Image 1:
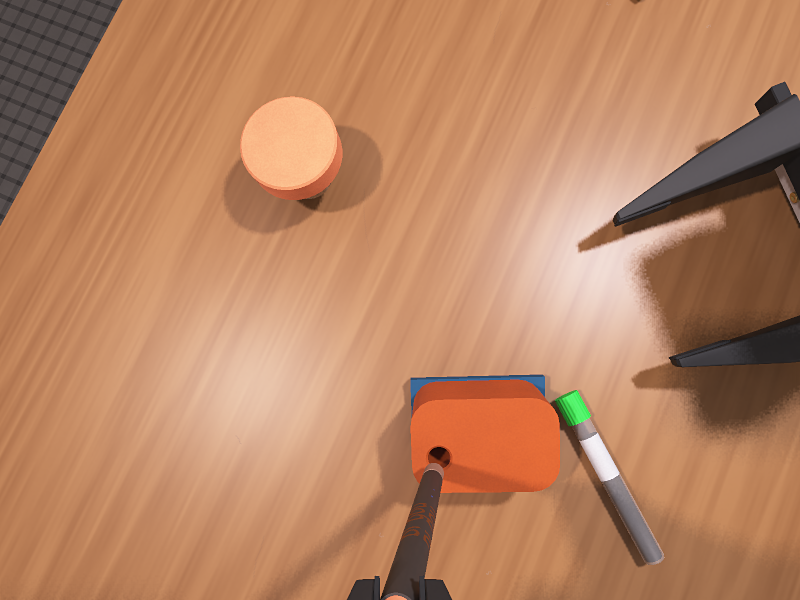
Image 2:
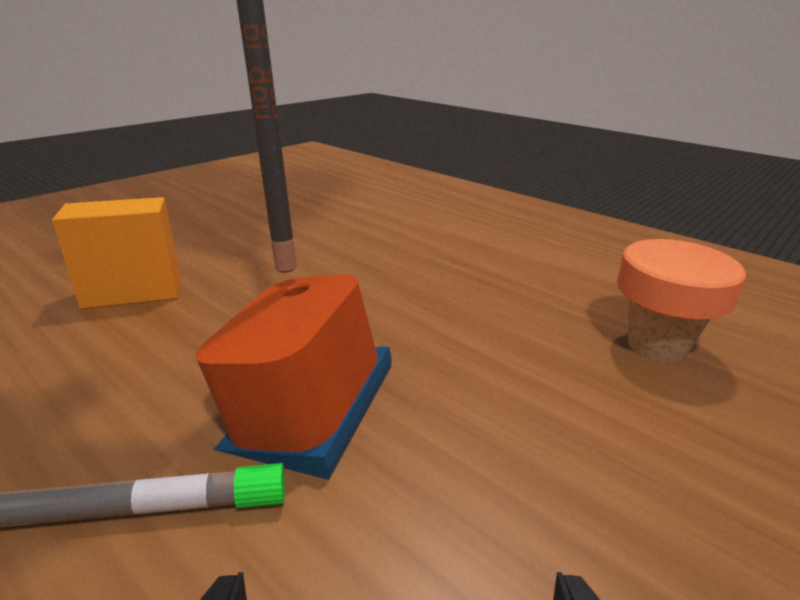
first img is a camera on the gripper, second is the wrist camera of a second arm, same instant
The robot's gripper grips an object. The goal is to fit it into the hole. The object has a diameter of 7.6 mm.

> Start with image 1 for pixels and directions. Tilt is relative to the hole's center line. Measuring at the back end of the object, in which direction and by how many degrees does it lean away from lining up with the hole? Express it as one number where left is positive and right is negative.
+4°

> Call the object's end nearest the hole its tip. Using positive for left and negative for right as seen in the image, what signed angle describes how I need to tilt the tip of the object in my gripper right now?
4°

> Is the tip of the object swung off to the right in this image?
Yes.

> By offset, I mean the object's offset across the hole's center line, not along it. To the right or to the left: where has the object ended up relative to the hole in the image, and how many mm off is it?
To the left, 2 mm

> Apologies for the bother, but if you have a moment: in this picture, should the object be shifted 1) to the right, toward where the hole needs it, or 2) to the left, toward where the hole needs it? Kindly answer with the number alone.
1

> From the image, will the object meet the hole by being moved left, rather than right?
No

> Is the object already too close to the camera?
No

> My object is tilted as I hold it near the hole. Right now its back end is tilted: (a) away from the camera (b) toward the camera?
b

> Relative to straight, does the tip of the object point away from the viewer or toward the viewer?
away

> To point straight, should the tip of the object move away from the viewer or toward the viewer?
toward
